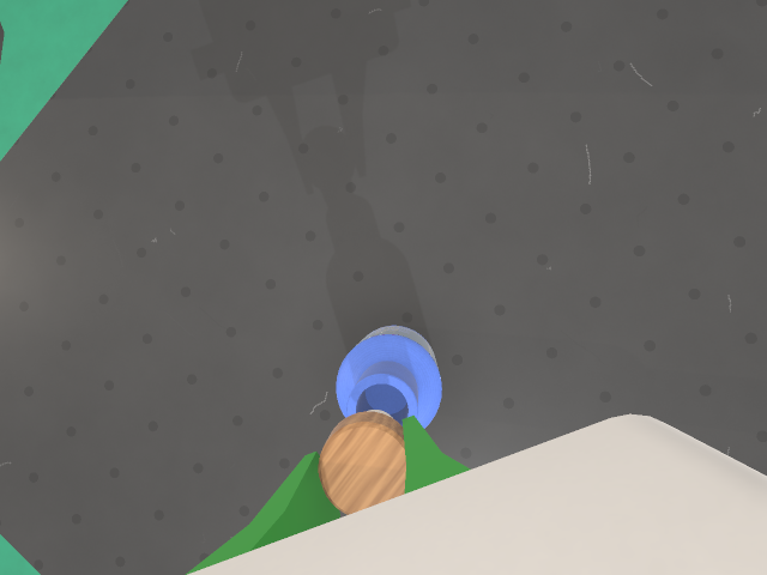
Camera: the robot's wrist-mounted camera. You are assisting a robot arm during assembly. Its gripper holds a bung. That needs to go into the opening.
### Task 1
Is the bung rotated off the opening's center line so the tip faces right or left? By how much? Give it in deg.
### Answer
left, 1°

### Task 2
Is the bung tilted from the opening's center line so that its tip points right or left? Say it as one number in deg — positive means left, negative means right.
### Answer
1

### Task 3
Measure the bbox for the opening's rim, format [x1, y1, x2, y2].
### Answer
[355, 383, 408, 436]

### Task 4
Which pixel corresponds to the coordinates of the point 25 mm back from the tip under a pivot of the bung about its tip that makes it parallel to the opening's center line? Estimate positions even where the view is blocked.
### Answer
(367, 462)

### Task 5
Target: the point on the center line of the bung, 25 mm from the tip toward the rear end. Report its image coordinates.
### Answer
(367, 464)

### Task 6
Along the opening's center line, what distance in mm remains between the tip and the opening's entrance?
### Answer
13.1 mm

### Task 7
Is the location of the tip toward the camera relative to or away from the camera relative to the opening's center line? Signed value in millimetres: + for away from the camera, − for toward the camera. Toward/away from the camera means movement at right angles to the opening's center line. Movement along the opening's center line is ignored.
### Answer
3.7

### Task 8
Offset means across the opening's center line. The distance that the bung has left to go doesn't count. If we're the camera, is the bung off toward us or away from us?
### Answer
away from us

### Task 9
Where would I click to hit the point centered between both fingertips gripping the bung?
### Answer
(371, 465)

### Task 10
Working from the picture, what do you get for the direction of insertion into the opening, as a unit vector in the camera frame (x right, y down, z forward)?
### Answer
[0.09, 0.03, 1.00]

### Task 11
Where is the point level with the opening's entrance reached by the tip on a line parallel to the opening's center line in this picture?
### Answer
(379, 420)

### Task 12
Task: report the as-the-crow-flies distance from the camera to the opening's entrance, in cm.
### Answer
16.4 cm

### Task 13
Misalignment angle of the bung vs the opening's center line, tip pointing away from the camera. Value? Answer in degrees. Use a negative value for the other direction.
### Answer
-1

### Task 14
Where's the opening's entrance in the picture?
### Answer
(382, 410)

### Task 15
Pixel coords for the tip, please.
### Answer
(375, 432)

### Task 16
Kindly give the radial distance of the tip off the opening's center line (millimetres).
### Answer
3.7 mm
